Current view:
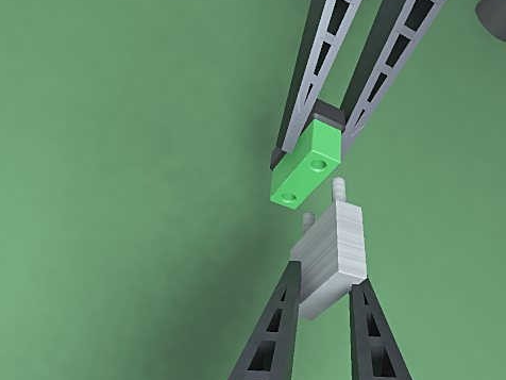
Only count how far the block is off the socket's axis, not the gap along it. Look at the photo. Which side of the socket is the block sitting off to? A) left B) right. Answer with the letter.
B
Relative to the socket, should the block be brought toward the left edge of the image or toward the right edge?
It should be brought toward the left edge.
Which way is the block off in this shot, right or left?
It's off to the right.
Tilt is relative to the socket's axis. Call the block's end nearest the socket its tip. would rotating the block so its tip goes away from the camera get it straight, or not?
no
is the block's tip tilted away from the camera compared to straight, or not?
yes
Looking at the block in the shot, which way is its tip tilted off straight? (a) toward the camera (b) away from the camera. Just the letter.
b
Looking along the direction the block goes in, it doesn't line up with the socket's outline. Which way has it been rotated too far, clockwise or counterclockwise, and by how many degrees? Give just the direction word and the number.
counterclockwise 3
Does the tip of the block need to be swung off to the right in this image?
Yes.
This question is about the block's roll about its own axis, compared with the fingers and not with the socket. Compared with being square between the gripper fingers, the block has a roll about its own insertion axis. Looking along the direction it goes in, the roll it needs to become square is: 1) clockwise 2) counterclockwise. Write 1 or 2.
2
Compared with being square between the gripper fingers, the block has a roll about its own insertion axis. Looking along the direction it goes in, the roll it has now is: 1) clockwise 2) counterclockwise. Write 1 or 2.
1
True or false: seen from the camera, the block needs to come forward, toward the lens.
True
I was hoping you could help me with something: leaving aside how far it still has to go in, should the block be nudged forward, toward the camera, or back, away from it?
forward
